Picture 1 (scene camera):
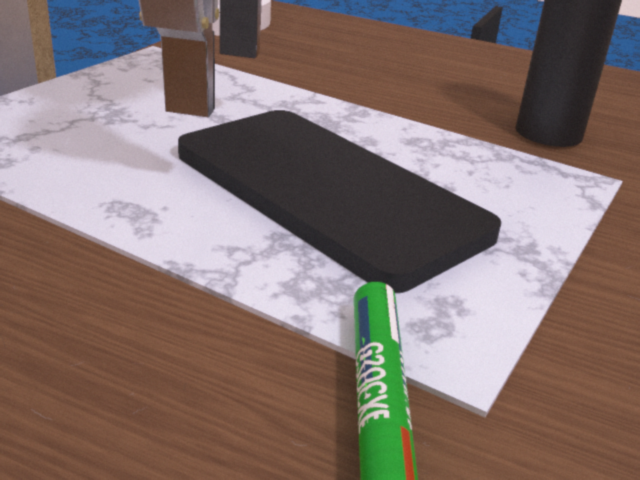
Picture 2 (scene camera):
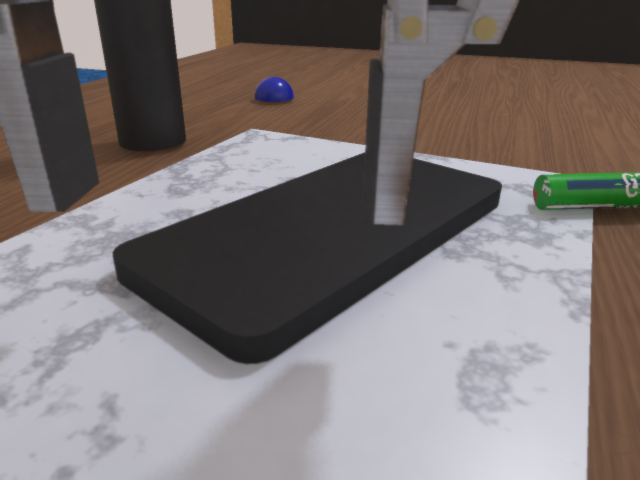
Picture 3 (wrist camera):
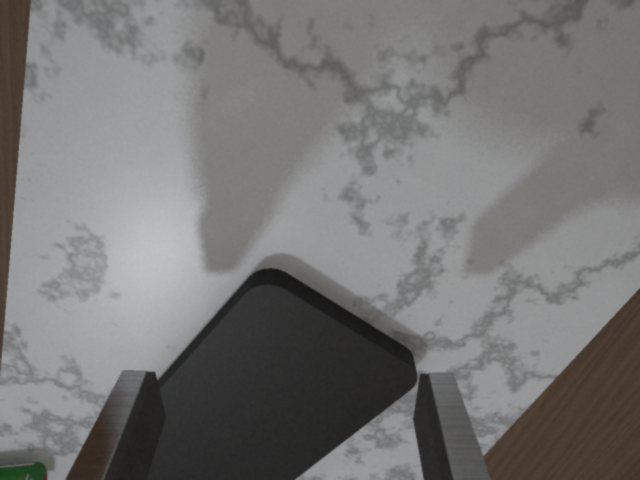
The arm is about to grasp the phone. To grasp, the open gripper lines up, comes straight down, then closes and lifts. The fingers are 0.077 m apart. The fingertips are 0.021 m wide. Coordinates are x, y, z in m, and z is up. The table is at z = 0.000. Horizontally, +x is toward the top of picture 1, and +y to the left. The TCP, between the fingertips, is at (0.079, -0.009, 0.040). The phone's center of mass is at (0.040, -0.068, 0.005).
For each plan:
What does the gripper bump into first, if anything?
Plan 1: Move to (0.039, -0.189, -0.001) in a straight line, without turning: The phone
